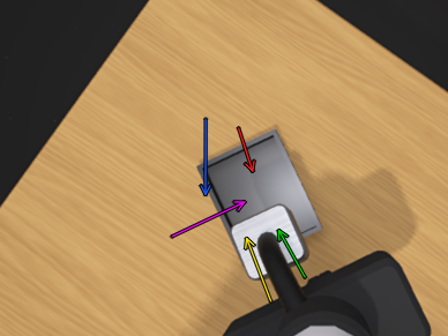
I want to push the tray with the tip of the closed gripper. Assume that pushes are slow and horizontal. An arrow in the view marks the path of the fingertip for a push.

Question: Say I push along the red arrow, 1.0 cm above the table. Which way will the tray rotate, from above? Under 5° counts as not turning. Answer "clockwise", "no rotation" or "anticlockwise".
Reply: no rotation

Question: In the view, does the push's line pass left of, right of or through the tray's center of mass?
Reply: Through it

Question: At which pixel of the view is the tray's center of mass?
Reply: (260, 197)

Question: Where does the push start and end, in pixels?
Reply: From (238, 127) to (252, 171)
